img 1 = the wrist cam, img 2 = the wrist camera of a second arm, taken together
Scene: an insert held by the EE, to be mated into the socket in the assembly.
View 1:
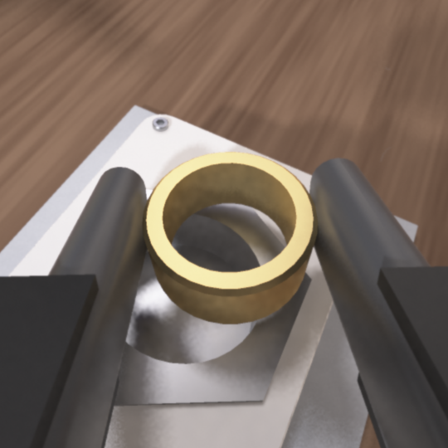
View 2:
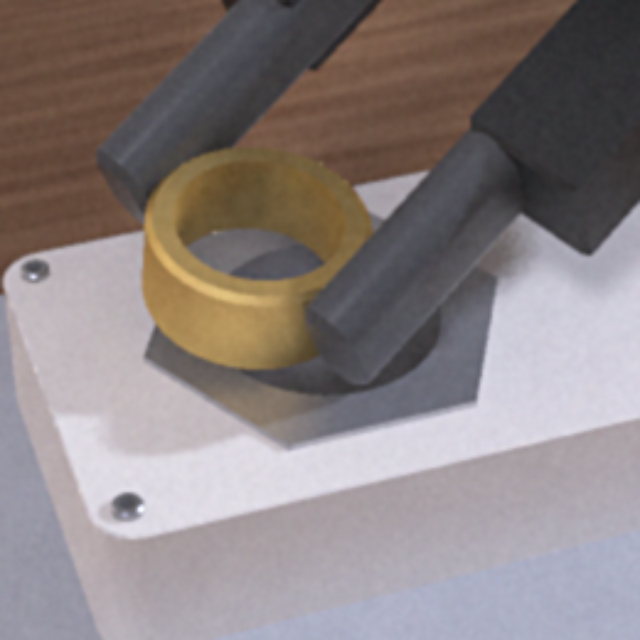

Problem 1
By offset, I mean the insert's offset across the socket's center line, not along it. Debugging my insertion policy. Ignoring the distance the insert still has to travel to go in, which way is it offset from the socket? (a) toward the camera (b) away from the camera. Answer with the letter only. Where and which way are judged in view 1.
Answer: b
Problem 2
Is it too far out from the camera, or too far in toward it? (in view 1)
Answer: Too far out from the camera, 7.6 mm.
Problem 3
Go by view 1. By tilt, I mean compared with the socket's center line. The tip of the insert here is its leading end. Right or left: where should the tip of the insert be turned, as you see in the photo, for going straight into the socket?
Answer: left
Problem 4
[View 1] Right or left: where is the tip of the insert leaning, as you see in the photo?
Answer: right
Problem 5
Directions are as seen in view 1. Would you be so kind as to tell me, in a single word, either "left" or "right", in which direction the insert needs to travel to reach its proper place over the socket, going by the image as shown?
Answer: left
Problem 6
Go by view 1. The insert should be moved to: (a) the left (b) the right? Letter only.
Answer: a
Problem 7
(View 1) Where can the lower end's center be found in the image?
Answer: (228, 250)
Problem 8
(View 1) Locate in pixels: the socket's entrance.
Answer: (183, 280)
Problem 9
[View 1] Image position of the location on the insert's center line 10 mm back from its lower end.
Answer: (228, 225)
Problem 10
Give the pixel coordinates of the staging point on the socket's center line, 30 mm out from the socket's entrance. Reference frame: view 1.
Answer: (192, 202)
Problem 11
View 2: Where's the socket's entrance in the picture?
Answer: (323, 316)
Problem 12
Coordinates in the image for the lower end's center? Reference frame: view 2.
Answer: (252, 286)
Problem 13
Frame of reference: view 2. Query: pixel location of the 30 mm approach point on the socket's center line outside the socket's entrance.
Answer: (327, 159)
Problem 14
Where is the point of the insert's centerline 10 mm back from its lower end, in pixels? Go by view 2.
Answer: (257, 241)
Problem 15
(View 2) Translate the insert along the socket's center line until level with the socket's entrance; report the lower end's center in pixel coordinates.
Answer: (252, 306)
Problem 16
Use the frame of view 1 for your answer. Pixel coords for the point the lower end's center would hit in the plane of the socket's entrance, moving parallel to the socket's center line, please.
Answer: (226, 258)
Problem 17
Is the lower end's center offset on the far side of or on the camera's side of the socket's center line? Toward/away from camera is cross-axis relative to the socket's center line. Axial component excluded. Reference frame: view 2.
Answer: Far side
